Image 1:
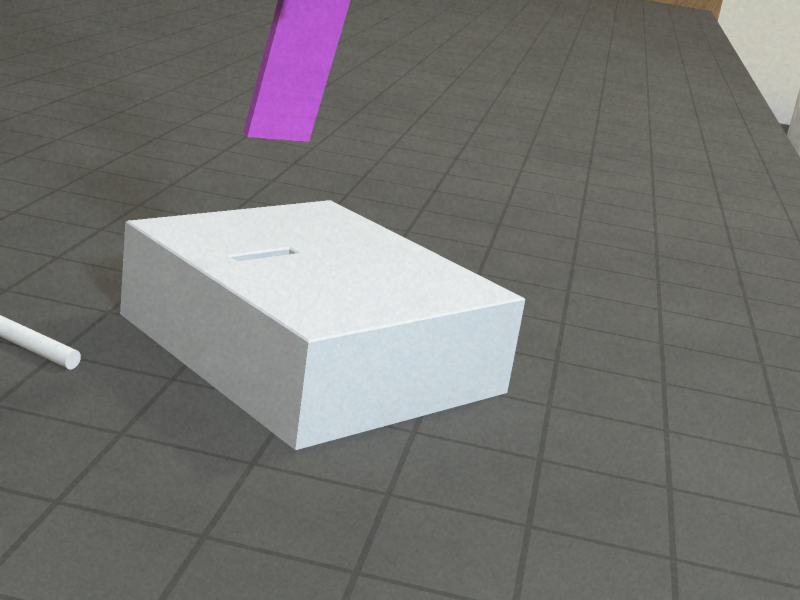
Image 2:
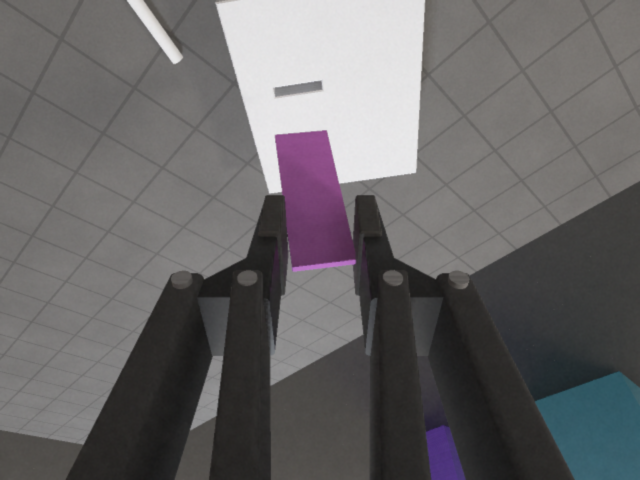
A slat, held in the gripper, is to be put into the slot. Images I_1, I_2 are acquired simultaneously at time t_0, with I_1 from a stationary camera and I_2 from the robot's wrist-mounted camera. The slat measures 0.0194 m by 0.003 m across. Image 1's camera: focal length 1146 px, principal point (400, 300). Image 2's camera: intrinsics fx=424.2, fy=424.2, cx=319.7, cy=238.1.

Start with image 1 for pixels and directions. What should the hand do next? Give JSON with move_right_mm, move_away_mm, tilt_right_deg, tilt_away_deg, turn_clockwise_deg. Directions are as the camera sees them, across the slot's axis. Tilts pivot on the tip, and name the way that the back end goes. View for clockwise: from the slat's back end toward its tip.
{"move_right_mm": 0.1, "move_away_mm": 0.1, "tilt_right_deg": -9, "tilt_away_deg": 7, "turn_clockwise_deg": -7}
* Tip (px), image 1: (276, 137)
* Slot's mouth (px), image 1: (264, 253)
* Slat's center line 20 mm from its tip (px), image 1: (295, 69)
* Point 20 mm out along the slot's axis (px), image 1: (271, 187)
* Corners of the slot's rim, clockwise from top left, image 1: (229, 255), (289, 247), (298, 252), (237, 260)
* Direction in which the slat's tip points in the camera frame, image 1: [-0.30, 0.85, 0.44]
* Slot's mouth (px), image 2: (298, 89)
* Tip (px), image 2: (300, 134)
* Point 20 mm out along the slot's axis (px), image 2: (299, 114)
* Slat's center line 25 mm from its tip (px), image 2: (310, 186)
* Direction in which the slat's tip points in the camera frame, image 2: [-0.15, -0.83, 0.54]
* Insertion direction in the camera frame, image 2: [-0.07, -0.73, 0.68]
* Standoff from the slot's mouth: 34.3 mm
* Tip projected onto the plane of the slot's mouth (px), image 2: (297, 89)
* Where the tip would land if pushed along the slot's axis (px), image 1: (264, 253)
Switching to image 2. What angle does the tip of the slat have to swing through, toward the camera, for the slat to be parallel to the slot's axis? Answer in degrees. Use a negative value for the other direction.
-10.2
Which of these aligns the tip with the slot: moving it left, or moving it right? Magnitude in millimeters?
Right, 0.1 mm
